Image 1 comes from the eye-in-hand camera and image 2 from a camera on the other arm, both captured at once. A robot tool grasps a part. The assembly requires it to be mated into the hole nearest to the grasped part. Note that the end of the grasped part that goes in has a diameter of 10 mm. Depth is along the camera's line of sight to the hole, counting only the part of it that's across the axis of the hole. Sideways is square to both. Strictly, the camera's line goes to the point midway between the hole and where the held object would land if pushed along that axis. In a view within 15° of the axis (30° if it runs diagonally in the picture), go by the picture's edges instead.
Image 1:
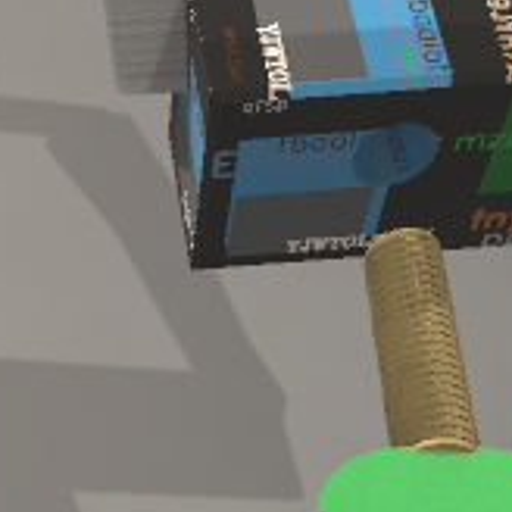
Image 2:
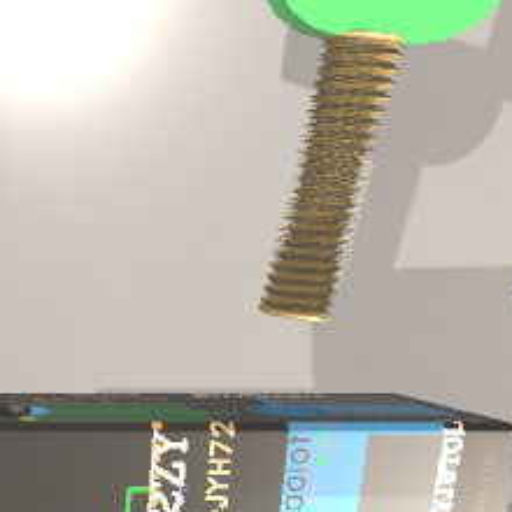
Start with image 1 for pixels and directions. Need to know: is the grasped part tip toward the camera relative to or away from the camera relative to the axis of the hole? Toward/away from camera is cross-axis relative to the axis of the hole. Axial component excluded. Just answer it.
away
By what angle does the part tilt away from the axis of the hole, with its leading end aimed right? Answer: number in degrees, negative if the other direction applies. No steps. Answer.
+3
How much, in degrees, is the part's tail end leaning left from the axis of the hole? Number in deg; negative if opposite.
+3
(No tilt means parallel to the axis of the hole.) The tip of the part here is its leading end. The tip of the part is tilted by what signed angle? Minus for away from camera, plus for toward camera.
-9°
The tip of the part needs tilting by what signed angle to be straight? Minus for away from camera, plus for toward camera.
+9°
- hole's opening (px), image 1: (394, 155)
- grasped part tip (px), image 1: (401, 255)
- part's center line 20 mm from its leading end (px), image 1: (421, 372)
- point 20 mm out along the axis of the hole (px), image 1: (426, 277)
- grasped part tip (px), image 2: (292, 315)
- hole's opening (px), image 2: (291, 410)
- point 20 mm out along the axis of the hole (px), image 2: (308, 259)
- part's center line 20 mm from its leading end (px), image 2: (332, 161)
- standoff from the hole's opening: 12.6 mm
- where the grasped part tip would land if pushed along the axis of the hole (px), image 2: (282, 406)
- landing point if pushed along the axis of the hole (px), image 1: (382, 180)
